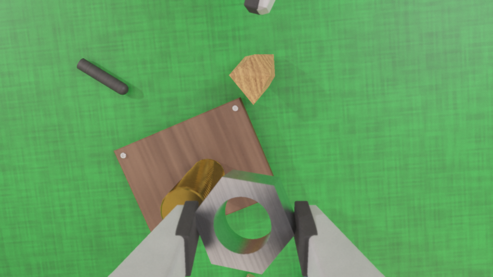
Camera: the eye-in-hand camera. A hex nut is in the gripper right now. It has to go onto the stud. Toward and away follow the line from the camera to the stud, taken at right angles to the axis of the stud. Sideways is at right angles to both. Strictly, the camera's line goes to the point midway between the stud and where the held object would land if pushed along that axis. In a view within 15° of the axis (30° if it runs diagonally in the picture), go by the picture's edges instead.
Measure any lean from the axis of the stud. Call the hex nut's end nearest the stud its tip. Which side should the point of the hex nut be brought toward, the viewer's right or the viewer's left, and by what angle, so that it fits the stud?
The viewer's left, 8°

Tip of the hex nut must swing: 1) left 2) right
1

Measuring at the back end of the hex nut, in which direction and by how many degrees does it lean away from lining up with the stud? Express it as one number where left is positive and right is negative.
+8°

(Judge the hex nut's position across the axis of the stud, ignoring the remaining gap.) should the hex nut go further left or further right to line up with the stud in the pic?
further left

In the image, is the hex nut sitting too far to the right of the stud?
Yes

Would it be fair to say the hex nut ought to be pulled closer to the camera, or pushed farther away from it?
pushed
